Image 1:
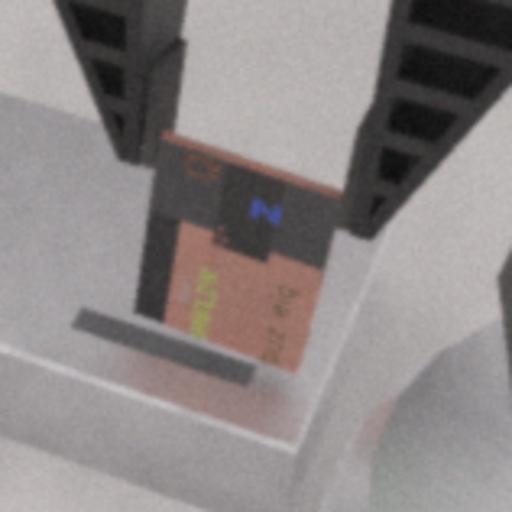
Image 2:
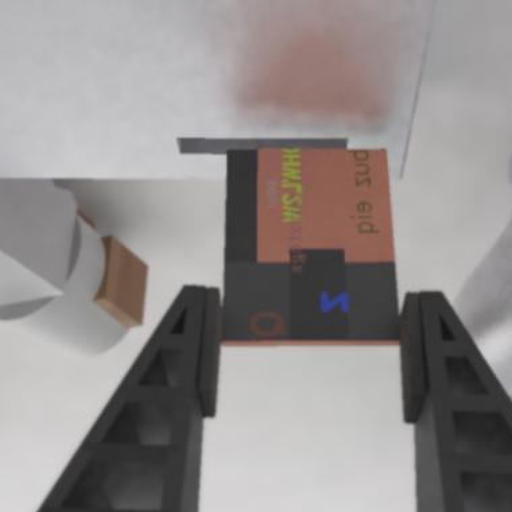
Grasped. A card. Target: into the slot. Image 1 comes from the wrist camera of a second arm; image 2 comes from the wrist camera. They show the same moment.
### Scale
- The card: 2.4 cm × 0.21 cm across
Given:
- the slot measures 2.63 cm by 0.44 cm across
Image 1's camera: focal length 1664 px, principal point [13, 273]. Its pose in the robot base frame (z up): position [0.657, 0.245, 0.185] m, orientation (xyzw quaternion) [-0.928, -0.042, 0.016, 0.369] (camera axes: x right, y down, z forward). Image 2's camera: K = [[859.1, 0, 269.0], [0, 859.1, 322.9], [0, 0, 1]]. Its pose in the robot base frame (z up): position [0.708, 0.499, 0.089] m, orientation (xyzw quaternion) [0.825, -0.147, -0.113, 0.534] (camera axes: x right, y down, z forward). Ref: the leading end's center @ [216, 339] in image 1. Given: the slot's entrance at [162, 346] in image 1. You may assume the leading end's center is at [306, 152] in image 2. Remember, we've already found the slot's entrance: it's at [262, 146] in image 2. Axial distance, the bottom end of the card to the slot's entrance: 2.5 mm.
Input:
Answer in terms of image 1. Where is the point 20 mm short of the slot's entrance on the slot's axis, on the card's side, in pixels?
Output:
[173, 245]
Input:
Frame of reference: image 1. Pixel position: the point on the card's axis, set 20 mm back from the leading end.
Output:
[237, 233]
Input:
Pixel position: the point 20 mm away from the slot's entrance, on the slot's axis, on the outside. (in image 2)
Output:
[258, 260]
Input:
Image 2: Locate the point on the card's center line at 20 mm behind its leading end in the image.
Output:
[309, 266]
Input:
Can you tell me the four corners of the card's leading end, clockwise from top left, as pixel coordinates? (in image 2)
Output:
[226, 148], [386, 147], [385, 156], [227, 157]
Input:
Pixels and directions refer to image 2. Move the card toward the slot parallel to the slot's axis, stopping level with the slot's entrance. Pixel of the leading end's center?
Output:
[306, 138]
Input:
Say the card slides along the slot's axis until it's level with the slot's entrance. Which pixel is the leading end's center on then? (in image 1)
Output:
[214, 351]
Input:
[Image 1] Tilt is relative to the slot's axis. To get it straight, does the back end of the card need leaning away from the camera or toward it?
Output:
Toward the camera
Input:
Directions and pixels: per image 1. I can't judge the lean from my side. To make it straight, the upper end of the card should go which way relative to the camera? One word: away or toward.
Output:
toward
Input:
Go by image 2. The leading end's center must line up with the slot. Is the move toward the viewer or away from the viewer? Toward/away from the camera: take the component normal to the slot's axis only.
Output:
away
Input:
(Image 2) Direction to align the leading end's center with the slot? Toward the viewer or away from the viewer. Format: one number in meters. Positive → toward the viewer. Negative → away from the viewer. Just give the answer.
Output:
-0.002
